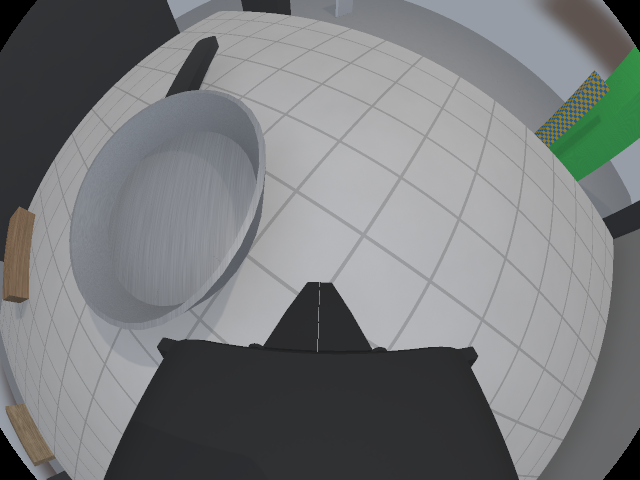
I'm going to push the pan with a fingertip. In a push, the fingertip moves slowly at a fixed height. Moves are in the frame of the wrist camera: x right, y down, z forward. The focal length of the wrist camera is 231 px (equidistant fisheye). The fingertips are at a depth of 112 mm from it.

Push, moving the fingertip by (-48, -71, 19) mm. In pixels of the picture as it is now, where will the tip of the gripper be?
(241, 163)

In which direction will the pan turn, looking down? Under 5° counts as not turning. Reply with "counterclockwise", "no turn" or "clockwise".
counterclockwise

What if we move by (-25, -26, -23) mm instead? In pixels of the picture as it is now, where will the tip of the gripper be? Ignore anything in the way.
(257, 233)
